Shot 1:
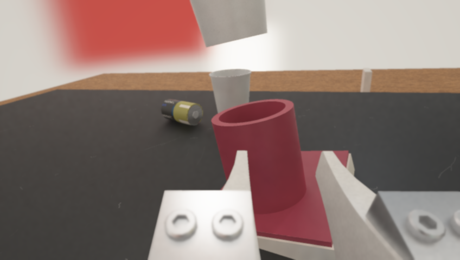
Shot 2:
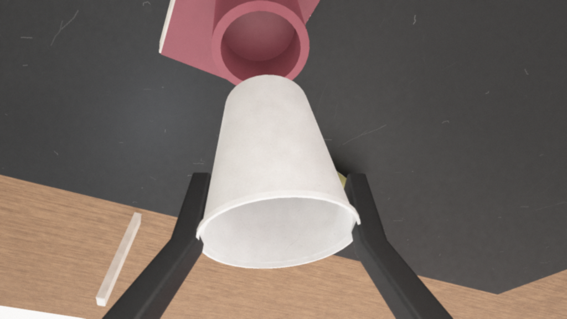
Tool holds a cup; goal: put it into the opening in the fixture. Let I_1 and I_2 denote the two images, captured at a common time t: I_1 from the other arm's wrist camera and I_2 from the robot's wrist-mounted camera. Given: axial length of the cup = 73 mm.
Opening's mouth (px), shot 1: (251,111)
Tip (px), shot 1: (236,40)
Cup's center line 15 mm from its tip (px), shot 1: (231,17)
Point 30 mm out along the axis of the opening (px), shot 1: (243,71)
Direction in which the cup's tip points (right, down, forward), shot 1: [0.22, 0.93, 0.30]
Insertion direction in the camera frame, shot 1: [0.22, 0.93, 0.30]
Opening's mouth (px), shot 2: (261,51)
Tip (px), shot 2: (266,109)
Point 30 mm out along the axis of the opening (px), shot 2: (263,80)
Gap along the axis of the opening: 52 mm
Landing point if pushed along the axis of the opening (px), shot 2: (261,56)
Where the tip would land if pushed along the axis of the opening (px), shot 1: (250,110)
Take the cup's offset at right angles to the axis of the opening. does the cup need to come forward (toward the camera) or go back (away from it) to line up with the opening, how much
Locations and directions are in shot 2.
forward, 3 mm
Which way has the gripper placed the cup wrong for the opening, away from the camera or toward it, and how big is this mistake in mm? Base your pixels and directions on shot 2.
Away from the camera, 3 mm.
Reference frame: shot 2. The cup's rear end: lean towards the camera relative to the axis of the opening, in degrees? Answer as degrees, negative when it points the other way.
0
